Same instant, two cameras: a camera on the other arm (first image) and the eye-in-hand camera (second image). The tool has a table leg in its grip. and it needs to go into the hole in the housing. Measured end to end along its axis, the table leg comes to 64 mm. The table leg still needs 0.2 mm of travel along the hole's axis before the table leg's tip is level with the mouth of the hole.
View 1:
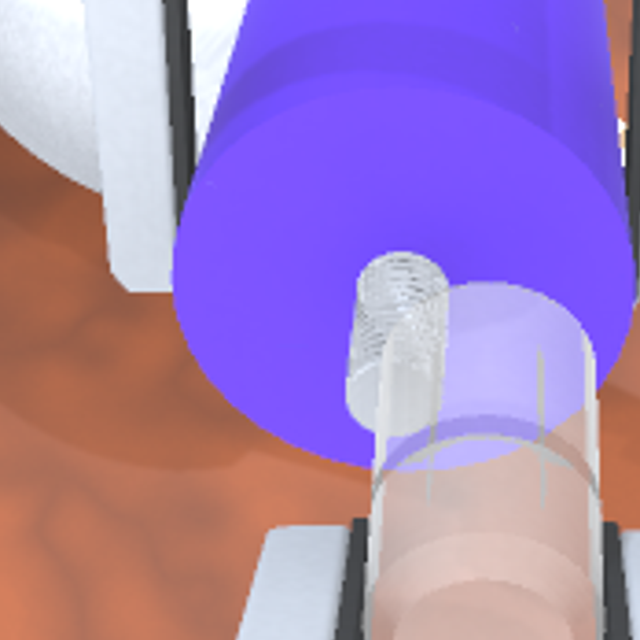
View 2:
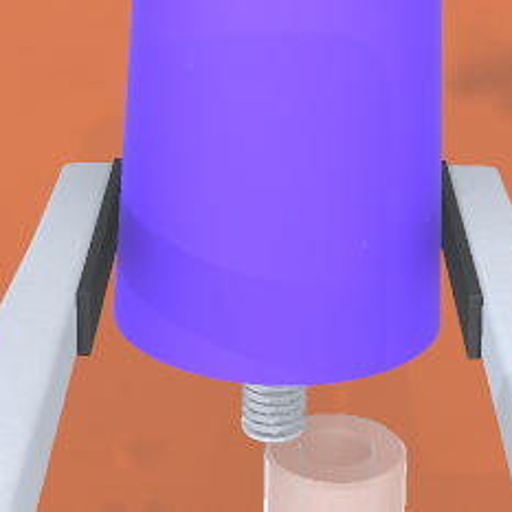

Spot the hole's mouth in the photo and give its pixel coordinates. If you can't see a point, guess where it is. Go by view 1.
(488, 366)
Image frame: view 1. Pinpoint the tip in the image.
(393, 399)
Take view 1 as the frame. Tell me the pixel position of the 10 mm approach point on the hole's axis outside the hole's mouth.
(490, 268)
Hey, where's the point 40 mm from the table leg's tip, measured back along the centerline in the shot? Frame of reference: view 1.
(423, 64)
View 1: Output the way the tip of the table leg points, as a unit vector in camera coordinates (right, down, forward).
[0.00, 0.53, -0.85]
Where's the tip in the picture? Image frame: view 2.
(273, 427)
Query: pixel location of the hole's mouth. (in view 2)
(335, 447)
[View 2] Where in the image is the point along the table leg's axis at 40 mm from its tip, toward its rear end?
(286, 4)
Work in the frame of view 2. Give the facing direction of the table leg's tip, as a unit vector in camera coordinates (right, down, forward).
[-0.03, 0.98, 0.19]
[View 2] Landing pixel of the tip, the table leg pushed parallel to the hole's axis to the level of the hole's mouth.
(273, 430)
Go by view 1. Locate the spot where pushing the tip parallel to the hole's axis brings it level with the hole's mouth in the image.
(393, 401)
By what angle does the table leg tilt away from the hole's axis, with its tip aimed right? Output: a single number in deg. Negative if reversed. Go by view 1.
-1
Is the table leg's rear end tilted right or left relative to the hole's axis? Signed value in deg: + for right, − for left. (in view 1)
1
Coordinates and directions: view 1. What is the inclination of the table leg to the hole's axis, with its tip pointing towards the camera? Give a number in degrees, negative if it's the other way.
1
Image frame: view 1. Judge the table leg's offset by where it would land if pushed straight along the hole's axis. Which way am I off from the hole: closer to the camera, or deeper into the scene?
Deeper into the scene.
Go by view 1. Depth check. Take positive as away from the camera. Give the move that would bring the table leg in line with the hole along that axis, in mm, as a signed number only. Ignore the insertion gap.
-2.9
